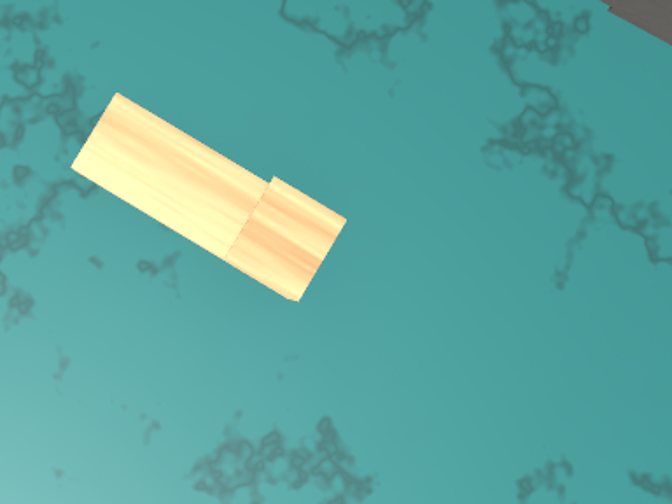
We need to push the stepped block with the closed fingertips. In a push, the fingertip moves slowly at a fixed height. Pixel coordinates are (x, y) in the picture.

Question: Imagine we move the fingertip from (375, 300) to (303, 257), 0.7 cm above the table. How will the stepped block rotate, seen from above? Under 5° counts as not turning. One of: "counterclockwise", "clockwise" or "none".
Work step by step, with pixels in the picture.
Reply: In the picture, it goes mostly left.
The center of mass is at (229, 211).
The push's line passes through the center of mass.
Pushing left, through the center of mass, slides it with almost no turn.
Answer: none
